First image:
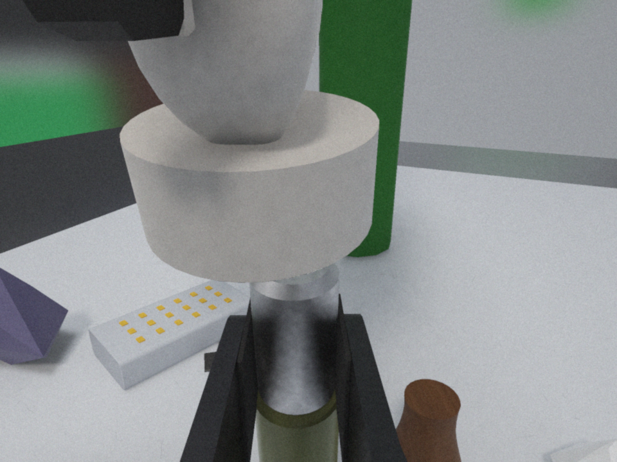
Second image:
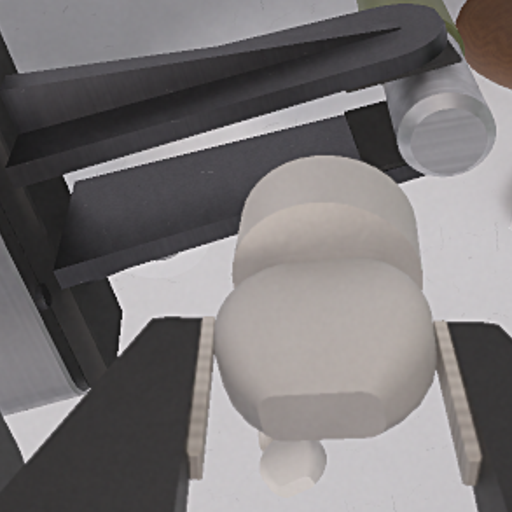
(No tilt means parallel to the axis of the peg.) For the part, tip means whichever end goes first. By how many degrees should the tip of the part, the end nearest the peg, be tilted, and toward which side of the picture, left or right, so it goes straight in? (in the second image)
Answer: 4° to the left
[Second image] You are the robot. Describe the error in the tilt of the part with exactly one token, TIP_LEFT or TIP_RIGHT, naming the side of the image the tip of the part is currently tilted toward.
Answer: TIP_RIGHT
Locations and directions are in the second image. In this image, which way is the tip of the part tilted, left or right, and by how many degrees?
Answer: Right, 4 degrees
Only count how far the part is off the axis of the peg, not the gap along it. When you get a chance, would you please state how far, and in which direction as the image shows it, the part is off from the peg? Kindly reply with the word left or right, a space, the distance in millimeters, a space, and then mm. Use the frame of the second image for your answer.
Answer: left 21.8 mm
